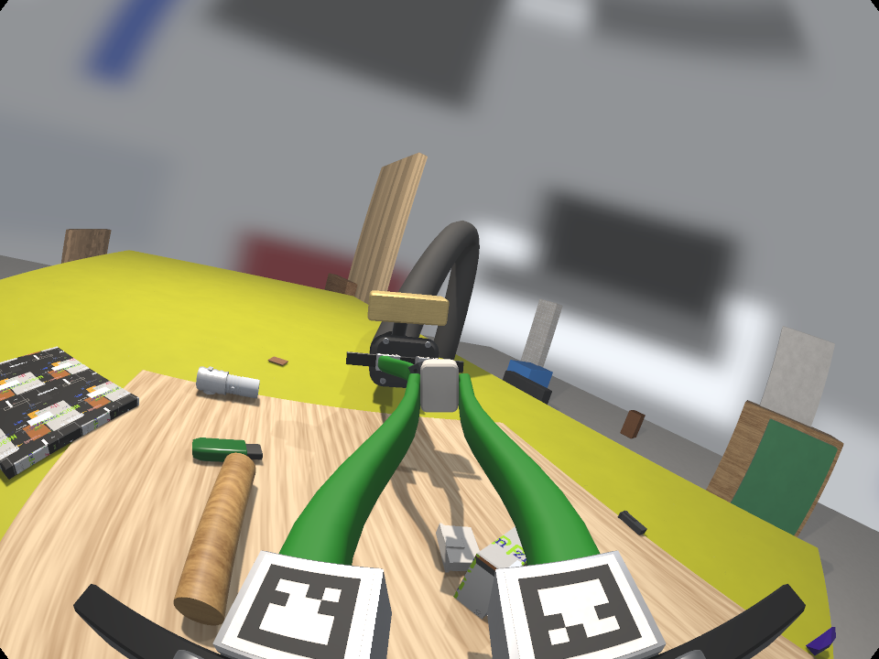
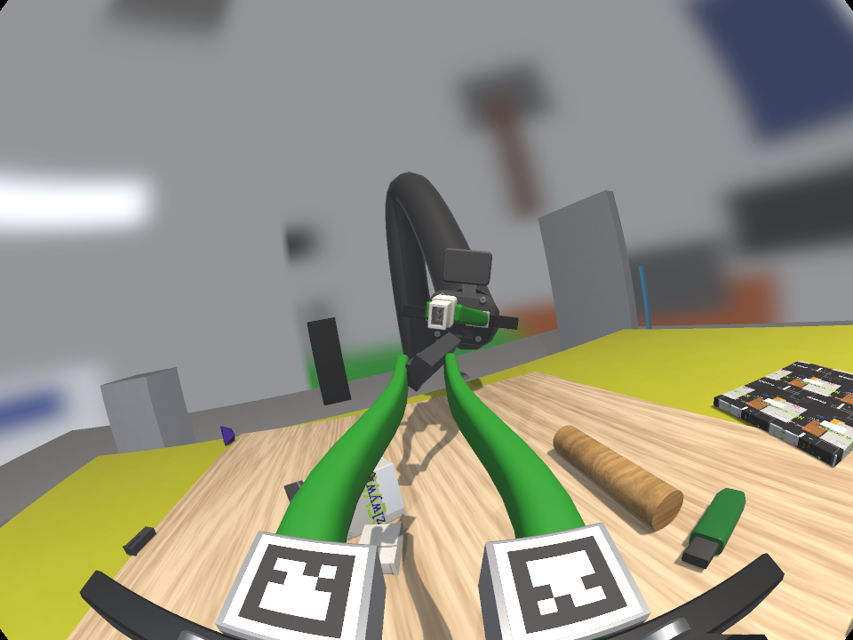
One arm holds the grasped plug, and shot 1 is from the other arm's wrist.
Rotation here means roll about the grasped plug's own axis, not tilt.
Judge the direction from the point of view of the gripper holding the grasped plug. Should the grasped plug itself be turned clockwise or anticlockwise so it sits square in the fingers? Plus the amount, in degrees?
30.3 degrees anticlockwise

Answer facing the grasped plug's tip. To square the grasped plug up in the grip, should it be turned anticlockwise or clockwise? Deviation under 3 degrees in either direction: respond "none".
clockwise

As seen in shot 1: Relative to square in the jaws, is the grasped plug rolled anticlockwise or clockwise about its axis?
anticlockwise

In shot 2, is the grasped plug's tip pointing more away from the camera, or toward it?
away

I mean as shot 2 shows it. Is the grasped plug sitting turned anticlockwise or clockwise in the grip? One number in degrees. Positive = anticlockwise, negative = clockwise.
-30.3
